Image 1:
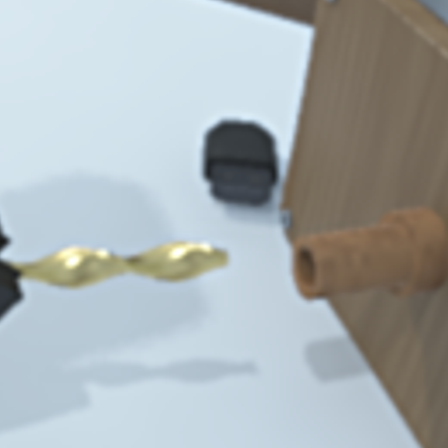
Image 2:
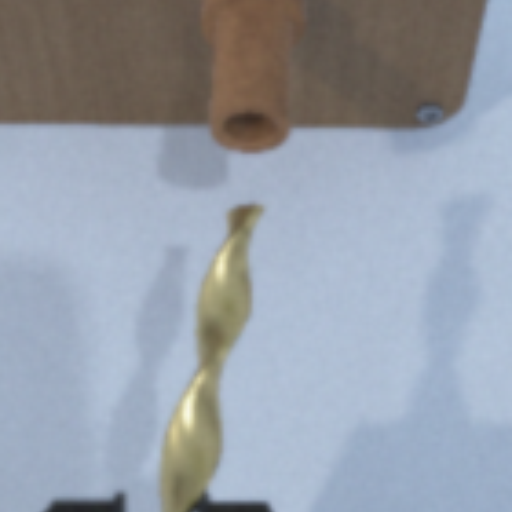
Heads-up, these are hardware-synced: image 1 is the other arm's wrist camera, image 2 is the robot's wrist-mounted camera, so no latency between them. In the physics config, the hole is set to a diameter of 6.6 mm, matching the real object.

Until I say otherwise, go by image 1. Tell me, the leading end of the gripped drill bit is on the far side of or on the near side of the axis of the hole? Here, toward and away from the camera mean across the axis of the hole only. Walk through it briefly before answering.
Image 1: leading end at (225, 258), hole at (305, 268)
Image 2: leading end at (245, 211), hole at (250, 129)
Let g be the gap along the axis, d the offset away from image 1's camera, and s the offset downward in image 1
s ≈ -3.3 mm
In image 1 it looks 11.7 mm out along the axis: 0.9 g + 0.44 d + 0.01 s = 11.7
In image 2 it looks -0.3 mm across the axis (right is positive): -0.74 d + 0.68 s = -0.3
Solving: g = 14.3 mm, d = -2.6 mm
Final answer: Near side
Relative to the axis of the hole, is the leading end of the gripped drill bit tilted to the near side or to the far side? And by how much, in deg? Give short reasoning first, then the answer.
If it were straight, the gripped drill bit would be seen about 68° from end-on
It's seen about 79° from end-on
Its rear end leans 79 - 68 = 11° to the far side, so its leading end points to the near side
Final answer: Near side, 11 degrees
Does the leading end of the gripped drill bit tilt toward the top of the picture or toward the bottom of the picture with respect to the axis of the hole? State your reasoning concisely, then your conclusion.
Leading end at (225, 258)
20 mm back along its center line: (93, 267)
If it were straight, that would be at (97, 275)
The difference has a component of 8.4 px toward the top of the picture
At about 6.81 px/mm, that's 8.4 / 6.81 = 1.2 mm
Its rear end leans asin(1.2 / 20) = 3° that way, so its leading end points toward the bottom of the picture
Final answer: Down
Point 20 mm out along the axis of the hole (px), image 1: (187, 285)
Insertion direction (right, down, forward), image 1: [0.98, -0.09, 0.17]
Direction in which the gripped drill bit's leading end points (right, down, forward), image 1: [1.00, -0.06, -0.02]
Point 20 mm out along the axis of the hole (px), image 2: (246, 274)
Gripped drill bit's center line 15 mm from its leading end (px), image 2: (217, 337)
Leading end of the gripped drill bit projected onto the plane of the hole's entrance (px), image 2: (248, 109)
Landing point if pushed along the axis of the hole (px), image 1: (309, 246)
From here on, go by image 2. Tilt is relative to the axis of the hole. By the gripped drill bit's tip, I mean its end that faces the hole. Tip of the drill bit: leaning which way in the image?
Right
